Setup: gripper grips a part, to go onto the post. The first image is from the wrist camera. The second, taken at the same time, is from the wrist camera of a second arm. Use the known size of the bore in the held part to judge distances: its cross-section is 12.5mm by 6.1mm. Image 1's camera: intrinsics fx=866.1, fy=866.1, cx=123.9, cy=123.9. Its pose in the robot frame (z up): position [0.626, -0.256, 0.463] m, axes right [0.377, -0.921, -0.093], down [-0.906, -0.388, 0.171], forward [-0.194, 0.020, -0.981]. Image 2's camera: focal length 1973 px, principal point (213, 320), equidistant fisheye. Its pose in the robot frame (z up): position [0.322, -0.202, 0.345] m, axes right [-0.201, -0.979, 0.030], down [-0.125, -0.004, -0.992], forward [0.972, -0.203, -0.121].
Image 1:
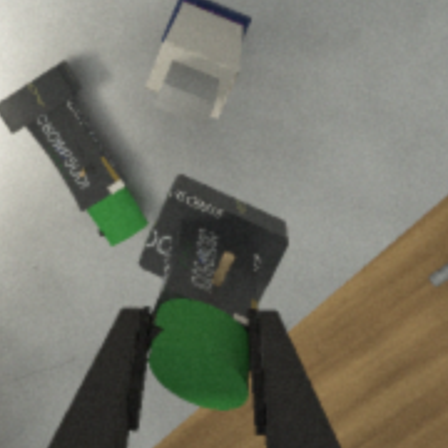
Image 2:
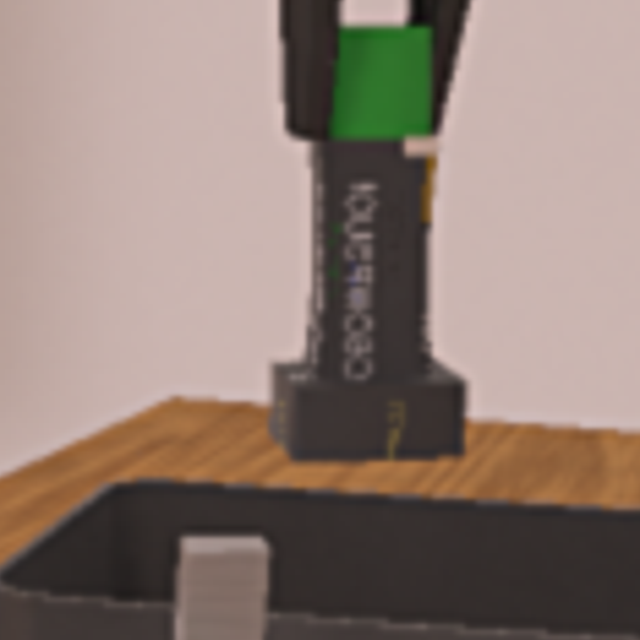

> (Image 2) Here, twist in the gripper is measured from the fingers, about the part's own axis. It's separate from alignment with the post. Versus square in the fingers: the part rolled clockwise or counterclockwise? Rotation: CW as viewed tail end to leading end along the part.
Clockwise
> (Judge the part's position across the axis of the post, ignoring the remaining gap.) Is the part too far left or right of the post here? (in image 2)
right
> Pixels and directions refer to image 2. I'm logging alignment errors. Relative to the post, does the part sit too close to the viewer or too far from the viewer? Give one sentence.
It sits too close to the viewer.
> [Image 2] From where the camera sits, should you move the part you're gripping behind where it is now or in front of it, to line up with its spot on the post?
Behind
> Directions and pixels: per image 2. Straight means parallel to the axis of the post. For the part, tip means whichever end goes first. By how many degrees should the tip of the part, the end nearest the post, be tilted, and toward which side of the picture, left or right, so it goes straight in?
3° to the left
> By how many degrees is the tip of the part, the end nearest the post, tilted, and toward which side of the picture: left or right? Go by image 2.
3° to the right
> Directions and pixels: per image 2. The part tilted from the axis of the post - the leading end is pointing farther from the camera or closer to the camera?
Closer
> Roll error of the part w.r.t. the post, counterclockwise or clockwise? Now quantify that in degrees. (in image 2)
Clockwise, 1 degree
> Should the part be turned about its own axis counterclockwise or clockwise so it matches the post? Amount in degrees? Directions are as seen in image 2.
Counterclockwise, 1 degree
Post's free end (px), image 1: (184, 105)
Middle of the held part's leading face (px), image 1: (214, 234)
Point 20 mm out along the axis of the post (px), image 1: (176, 133)
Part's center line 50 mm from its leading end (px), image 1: (201, 350)
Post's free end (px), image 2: (225, 544)
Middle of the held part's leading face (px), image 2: (365, 446)
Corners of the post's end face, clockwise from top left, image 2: (180, 538), (261, 536), (269, 550), (187, 552)
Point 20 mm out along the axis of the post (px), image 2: (233, 416)
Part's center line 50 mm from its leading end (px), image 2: (374, 86)
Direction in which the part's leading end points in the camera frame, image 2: [-0.01, 0.98, 0.18]
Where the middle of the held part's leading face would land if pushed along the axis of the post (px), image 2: (353, 583)
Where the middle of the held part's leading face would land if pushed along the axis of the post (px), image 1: (218, 196)
